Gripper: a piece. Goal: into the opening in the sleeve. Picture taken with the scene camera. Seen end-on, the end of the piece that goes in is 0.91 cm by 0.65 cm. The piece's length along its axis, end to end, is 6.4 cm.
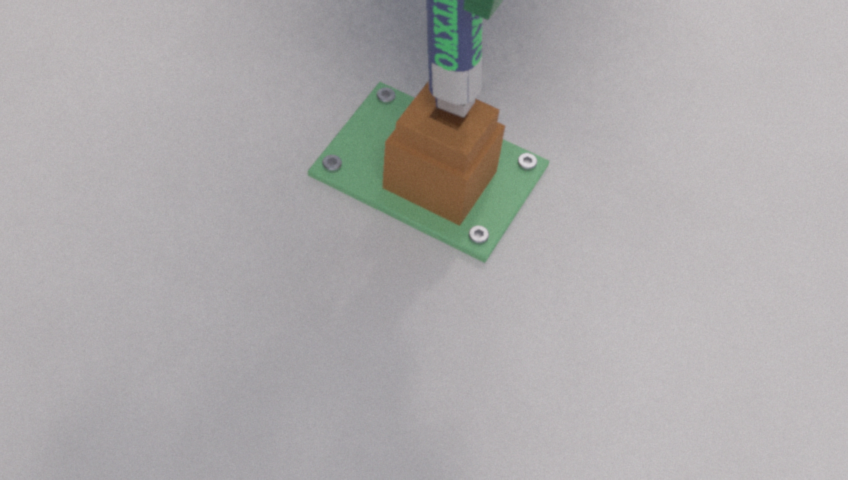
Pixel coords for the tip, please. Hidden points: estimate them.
(455, 105)
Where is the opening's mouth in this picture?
(448, 114)
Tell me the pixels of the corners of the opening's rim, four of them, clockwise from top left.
(439, 100), (468, 114), (457, 129), (428, 115)
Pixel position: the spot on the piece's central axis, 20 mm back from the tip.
(454, 53)
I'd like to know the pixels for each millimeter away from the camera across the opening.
2.6
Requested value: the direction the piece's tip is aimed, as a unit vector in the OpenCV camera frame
[0.03, 0.61, 0.79]
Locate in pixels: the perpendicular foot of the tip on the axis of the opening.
(449, 105)
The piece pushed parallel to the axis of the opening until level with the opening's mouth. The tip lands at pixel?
(454, 114)
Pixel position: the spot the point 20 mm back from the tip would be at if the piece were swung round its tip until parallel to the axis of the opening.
(461, 56)
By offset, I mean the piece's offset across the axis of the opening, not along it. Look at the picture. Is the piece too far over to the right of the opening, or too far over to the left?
right
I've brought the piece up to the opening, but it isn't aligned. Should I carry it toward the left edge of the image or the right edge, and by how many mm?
The left edge, 2 mm
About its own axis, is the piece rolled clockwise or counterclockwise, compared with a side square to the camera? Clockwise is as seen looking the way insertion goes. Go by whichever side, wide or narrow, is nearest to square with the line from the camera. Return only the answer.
Clockwise
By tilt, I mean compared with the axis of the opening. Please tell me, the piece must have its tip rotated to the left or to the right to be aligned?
To the left.
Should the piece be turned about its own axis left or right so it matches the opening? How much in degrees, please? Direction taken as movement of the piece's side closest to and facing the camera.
0°
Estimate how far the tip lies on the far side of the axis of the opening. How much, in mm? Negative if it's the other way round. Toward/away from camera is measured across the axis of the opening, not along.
1
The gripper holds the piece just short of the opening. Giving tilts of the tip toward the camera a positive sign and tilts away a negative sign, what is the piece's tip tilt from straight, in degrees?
+2°
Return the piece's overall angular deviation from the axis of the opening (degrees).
6
